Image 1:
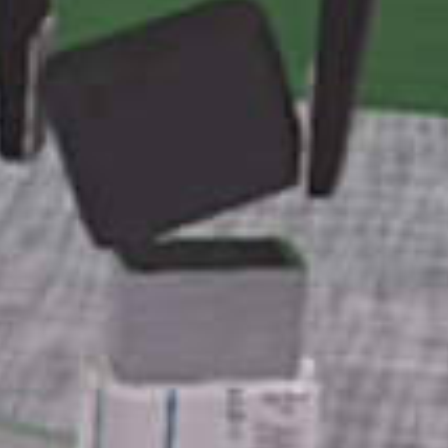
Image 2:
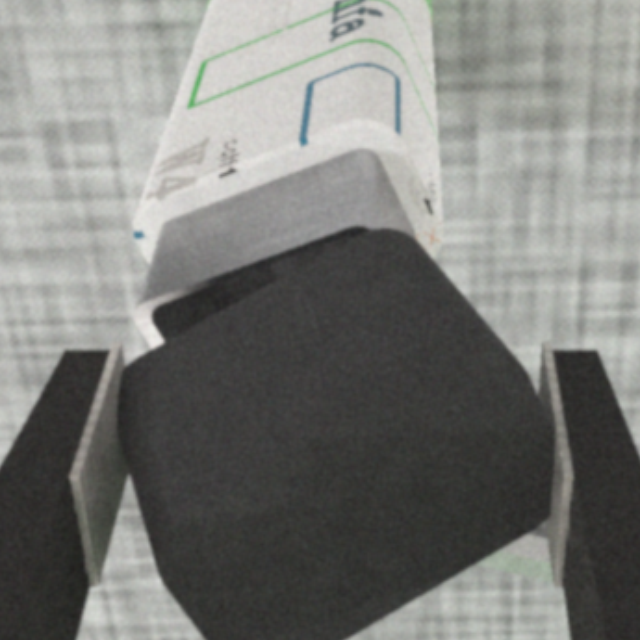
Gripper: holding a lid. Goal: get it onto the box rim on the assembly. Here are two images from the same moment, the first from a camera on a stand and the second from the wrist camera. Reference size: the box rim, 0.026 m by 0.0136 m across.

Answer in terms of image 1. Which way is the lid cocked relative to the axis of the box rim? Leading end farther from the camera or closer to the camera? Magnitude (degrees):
Farther, 1.6°

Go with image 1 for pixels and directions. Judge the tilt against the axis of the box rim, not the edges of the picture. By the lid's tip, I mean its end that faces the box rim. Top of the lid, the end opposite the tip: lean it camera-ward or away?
Away

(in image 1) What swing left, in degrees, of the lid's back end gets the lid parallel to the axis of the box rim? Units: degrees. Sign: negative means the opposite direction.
-20.1

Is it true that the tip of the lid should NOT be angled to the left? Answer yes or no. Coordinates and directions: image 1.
no

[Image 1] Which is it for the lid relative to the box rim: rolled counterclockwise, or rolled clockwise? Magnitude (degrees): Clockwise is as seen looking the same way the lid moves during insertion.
Clockwise, 0.7°

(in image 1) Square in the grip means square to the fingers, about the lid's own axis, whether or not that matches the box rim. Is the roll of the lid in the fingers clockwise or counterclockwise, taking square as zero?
Counterclockwise

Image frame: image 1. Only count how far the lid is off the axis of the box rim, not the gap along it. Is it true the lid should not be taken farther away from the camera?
Yes

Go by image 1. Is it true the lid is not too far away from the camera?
No
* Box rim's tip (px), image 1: (209, 254)
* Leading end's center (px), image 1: (198, 197)
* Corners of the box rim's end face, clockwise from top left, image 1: (107, 239), (287, 235), (311, 269), (127, 274)
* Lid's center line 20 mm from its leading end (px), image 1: (157, 65)
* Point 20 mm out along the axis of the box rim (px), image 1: (219, 116)
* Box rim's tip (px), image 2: (275, 319)
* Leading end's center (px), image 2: (293, 372)
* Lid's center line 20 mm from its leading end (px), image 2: (359, 495)
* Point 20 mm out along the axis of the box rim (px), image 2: (257, 450)
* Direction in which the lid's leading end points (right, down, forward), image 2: [-0.34, -0.45, 0.83]
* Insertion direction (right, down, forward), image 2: [0.00, -0.55, 0.84]
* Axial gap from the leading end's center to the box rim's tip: 7.8 mm
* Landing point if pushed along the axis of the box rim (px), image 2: (298, 326)
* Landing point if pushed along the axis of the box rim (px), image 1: (194, 250)

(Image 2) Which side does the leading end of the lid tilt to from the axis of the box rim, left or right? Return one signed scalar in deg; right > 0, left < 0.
-18.7

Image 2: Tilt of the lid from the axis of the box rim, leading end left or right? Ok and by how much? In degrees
Left, 18.7°
